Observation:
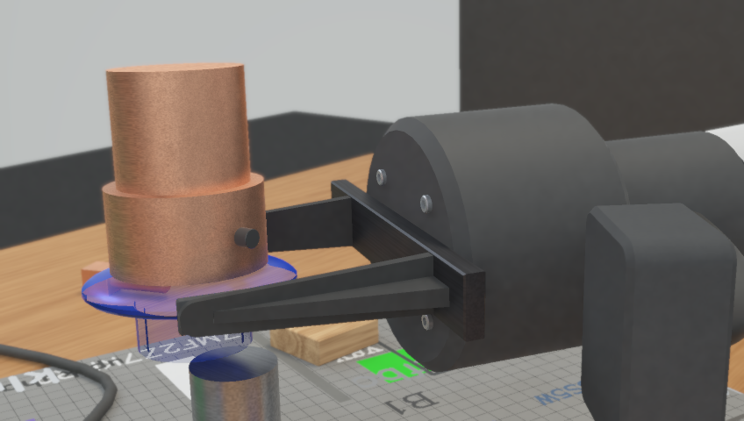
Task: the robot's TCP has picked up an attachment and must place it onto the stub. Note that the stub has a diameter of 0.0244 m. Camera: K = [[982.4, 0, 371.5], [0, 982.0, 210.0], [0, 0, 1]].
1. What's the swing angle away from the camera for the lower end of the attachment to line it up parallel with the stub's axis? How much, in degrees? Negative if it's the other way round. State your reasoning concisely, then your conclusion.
Lower end at x=195, y=343
50 mm back along its center line: x=182, y=164
If it were straight, that would be at x=182, y=166
The difference has a component of 2.1 px away from the camera
At about 0.77 px/mm, that's 2.1 / 0.77 = 2.7 mm
Its top leans asin(2.7 / 50) = 3° that way, so its lower end points towards the camera
So: 3
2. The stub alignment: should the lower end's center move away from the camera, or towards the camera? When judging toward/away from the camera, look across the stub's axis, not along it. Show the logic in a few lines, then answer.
Lower end at x=195, y=343, stub at x=233, y=363
Gap along the axis ≈ 5.3 mm
Pushed straight on, it lands at x=197, y=360
Its miss has a component of 5.5 px away from the camera
Scale that way ≈ 1.43 px/mm
Offset = 5.5 / 1.43 = 3.8 mm
So: towards
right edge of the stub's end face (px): x=277, y=358
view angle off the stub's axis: 67°
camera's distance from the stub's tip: 27.6 cm
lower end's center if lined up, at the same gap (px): x=232, y=345
